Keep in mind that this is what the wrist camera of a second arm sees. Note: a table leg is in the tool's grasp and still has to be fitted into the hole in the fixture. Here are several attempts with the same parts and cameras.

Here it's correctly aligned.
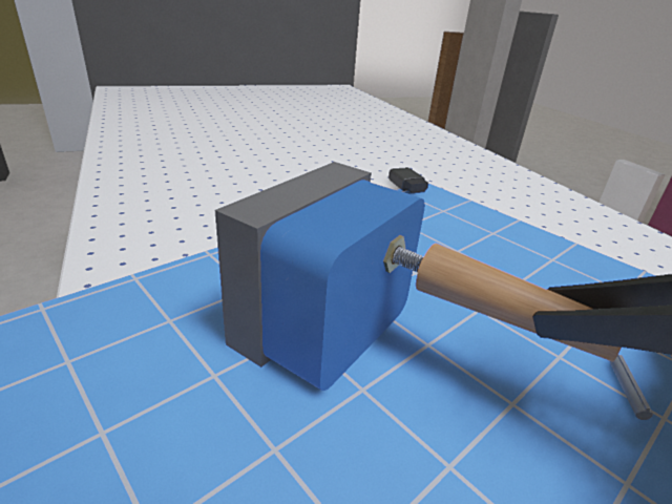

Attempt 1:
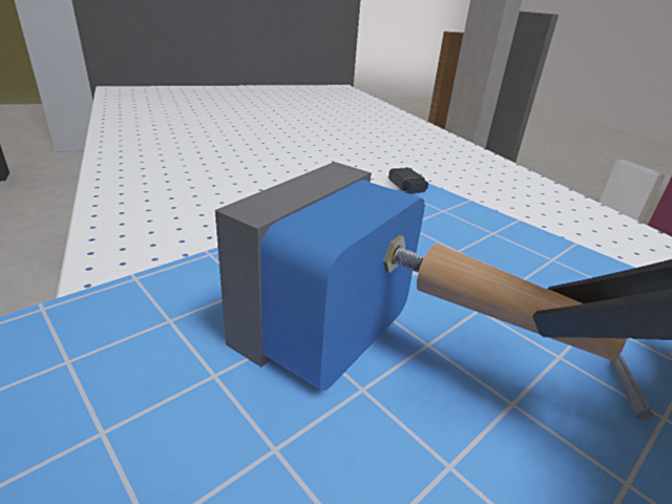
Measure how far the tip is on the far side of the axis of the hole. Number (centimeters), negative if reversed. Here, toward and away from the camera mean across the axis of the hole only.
-0.03

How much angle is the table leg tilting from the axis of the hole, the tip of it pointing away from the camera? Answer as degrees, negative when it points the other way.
0.1
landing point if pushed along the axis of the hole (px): (396, 254)
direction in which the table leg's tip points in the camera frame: [-0.82, -0.34, 0.47]

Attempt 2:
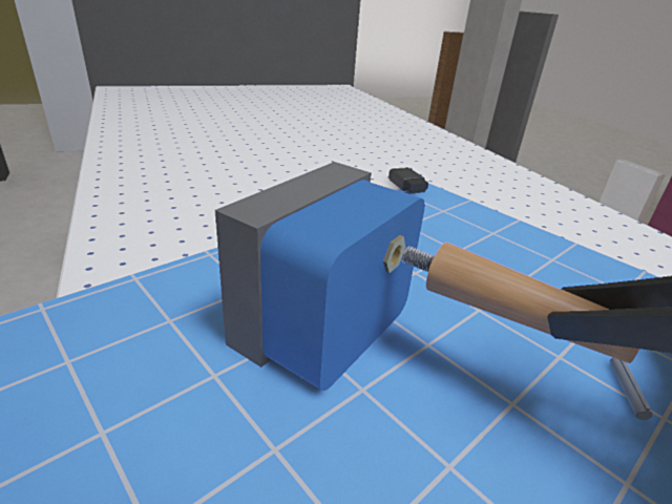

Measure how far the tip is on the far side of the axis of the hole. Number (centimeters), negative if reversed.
-0.17

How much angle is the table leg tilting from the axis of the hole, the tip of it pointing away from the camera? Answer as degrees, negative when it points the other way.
0.0
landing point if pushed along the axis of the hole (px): (397, 250)
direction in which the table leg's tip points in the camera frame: [-0.81, -0.34, 0.47]

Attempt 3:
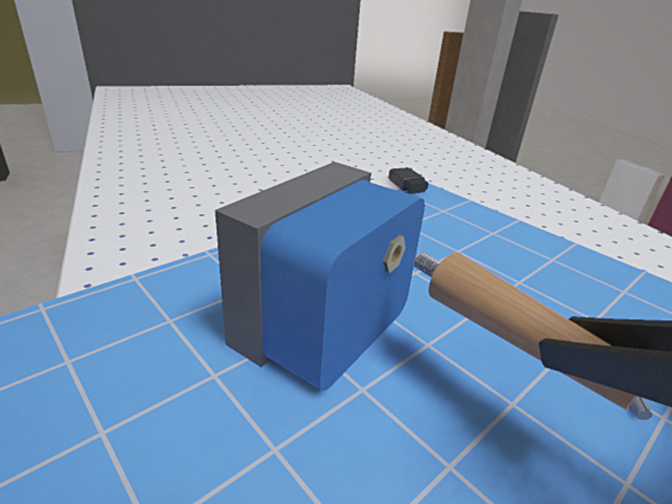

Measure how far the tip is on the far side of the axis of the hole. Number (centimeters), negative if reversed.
0.05

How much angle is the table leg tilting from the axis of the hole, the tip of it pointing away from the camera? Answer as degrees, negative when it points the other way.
12.7
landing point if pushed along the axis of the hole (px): (398, 251)
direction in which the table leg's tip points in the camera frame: [-0.64, -0.44, 0.63]
